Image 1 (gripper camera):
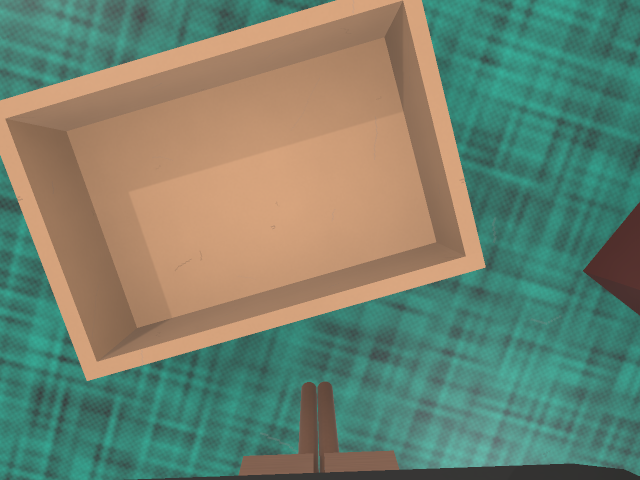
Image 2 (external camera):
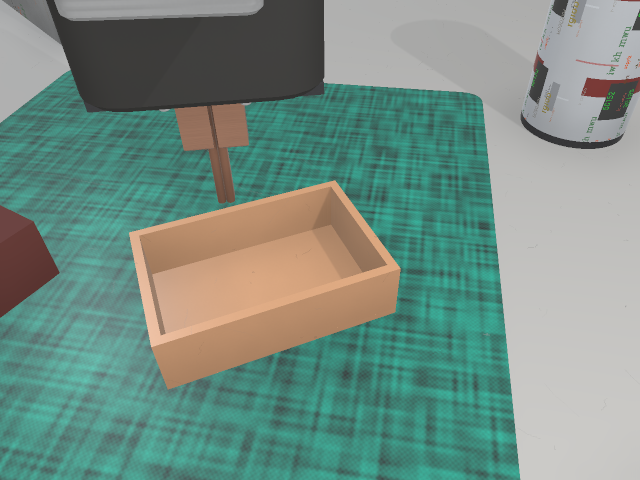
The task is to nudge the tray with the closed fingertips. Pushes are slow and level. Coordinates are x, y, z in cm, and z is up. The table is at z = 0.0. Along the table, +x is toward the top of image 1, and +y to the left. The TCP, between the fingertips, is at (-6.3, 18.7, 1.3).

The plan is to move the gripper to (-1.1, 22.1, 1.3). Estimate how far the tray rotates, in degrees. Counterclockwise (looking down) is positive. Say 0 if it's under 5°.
-29
